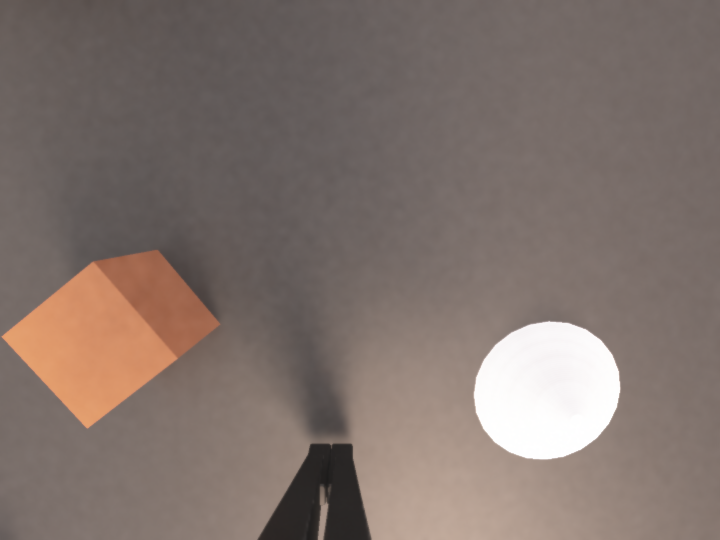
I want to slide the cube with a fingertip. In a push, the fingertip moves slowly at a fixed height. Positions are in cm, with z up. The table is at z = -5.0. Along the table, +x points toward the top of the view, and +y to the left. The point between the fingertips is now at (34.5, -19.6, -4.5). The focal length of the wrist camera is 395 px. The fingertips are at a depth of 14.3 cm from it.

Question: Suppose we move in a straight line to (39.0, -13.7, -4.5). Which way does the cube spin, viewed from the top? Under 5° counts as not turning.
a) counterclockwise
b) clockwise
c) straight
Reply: c

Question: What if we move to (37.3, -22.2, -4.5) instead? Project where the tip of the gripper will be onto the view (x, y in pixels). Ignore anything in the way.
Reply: (402, 376)
